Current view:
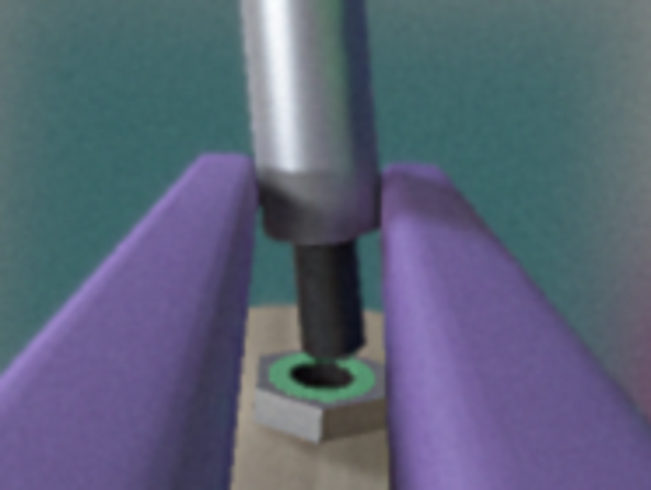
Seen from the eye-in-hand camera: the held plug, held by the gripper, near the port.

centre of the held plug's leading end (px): [334, 354]
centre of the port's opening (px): [321, 376]
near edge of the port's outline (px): [320, 390]
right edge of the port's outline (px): [355, 378]
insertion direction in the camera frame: [-0.08, 0.98, 0.20]
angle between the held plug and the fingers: 94°
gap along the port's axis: 3.4 mm
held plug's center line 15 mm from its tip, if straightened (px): [347, 182]
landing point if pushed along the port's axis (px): [331, 393]
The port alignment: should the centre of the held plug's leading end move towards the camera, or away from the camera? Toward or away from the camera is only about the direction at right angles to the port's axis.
away
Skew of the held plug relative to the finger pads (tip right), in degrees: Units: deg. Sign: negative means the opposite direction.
+8
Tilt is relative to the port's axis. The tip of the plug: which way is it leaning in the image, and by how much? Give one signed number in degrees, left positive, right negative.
-9°
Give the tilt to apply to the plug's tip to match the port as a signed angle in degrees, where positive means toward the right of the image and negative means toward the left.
-9°
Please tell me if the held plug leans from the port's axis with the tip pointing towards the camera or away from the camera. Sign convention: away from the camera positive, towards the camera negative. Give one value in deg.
-4
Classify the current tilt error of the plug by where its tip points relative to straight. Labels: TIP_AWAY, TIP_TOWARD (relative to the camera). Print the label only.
TIP_TOWARD
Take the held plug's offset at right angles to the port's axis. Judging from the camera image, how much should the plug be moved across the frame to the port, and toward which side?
0.9 mm toward the left
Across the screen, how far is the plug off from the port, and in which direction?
0.9 mm to the right
